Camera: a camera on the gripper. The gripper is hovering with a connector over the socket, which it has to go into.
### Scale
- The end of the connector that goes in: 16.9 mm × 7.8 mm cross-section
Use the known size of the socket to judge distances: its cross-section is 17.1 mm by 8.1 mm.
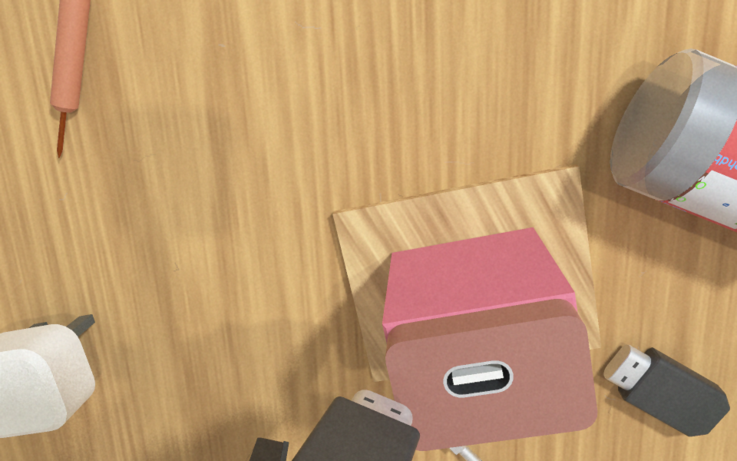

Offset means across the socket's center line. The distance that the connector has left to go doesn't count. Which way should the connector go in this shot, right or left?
It should go right.
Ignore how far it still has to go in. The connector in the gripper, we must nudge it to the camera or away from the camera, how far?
To the camera, 4.7 mm.
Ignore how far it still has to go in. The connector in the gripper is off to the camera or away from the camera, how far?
Away from the camera, 4.7 mm.
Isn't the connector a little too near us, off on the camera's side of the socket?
No
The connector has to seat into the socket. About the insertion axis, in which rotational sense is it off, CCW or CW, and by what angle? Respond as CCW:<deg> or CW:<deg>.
CW:28
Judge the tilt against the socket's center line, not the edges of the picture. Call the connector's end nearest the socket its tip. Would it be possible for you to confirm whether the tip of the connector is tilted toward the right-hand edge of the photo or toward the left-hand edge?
It is tilted toward the right-hand edge.
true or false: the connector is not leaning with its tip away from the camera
false
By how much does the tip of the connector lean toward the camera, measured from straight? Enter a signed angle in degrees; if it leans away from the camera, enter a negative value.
-5°
